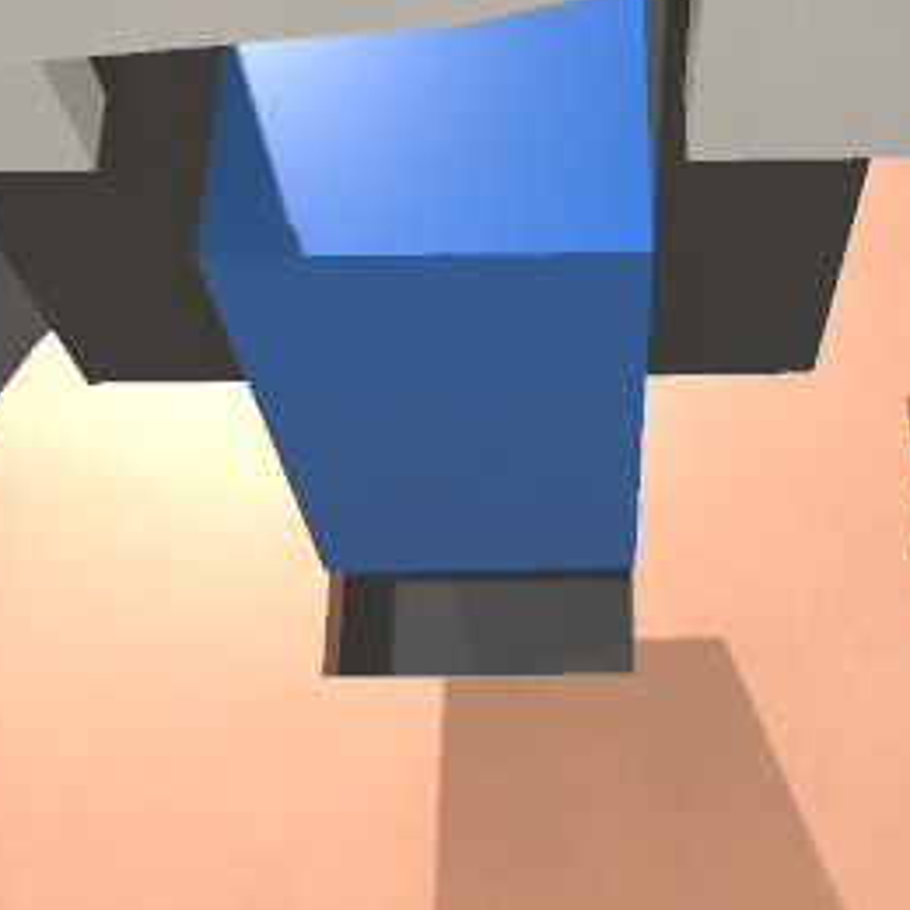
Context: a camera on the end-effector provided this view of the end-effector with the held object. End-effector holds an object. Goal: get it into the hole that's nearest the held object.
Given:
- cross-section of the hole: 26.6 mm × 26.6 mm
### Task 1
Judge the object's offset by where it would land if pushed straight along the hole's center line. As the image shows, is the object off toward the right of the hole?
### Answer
Yes
